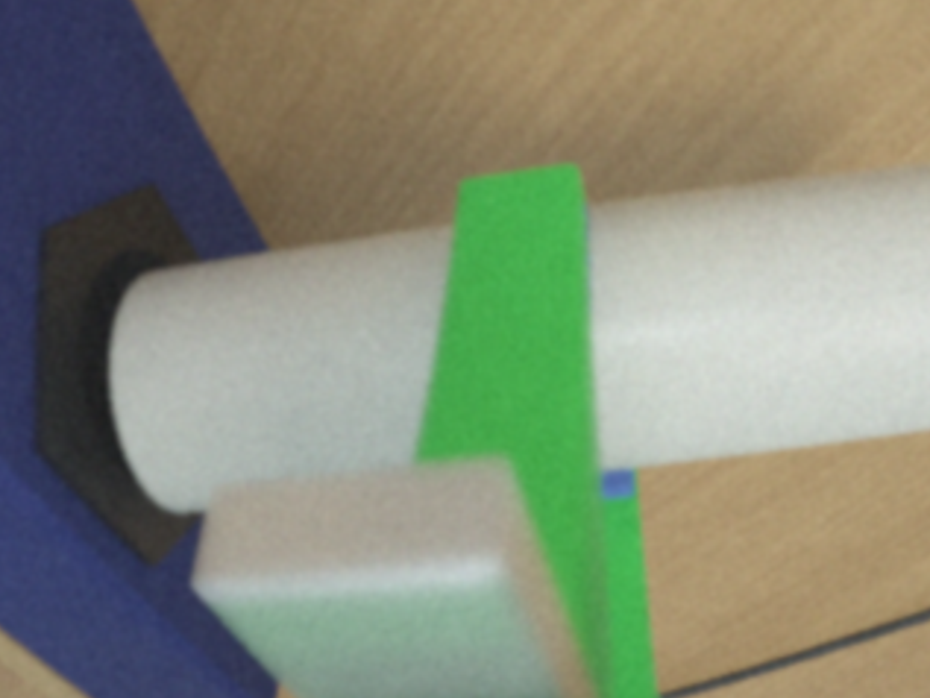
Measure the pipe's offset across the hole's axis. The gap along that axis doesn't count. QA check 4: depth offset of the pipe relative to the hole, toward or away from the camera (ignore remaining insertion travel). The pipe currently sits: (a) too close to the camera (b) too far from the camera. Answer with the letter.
a
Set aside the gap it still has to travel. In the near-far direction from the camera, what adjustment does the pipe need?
Move it farther from the camera.
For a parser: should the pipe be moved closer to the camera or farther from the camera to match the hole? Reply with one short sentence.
It should be moved farther from the camera.
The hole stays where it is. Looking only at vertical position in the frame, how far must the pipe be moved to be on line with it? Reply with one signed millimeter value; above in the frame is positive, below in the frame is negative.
+3.1 mm
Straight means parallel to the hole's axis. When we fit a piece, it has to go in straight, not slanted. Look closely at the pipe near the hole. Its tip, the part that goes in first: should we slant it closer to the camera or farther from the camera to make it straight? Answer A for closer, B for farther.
B
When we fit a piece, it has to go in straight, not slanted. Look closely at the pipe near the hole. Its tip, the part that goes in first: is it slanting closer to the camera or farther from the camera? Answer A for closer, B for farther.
A
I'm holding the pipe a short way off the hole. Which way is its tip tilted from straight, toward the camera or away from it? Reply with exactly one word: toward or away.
toward
